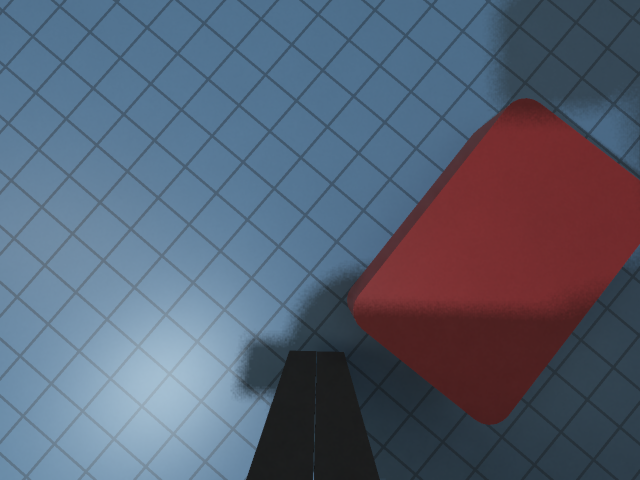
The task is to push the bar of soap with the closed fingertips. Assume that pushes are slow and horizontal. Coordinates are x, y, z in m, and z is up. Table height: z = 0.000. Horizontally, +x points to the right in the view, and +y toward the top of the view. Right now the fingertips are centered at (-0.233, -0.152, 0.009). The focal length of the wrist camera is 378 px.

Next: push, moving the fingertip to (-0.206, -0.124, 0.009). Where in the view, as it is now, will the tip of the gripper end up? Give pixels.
(408, 269)

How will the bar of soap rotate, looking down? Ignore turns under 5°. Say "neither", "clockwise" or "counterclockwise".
clockwise
